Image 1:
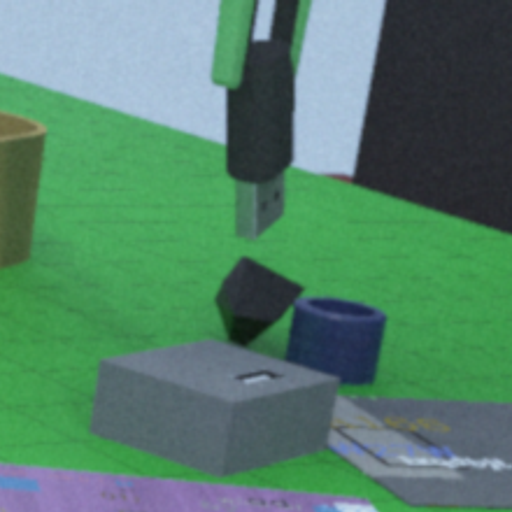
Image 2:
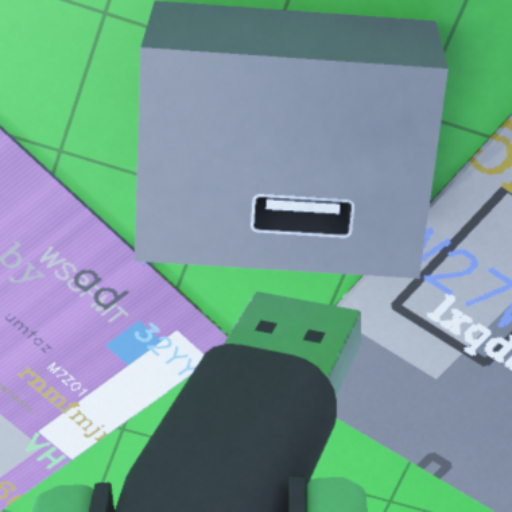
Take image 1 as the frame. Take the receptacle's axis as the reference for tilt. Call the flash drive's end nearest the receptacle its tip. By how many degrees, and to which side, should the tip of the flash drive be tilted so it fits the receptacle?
8° to the left
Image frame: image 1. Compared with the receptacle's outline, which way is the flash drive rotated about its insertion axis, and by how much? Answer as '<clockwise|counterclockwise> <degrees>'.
counterclockwise 6
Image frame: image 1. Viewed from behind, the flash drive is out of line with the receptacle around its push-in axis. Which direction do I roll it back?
Clockwise
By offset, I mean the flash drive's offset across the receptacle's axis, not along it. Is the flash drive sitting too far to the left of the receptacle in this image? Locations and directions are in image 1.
Yes
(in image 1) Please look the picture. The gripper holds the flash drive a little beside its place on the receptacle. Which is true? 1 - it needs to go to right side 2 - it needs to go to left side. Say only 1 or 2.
1
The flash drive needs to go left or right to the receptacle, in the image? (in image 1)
Right
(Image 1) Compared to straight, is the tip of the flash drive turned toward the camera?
No
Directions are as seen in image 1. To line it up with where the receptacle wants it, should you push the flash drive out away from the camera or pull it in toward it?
Pull in
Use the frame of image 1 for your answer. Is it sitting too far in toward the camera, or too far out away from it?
Too far out away from it
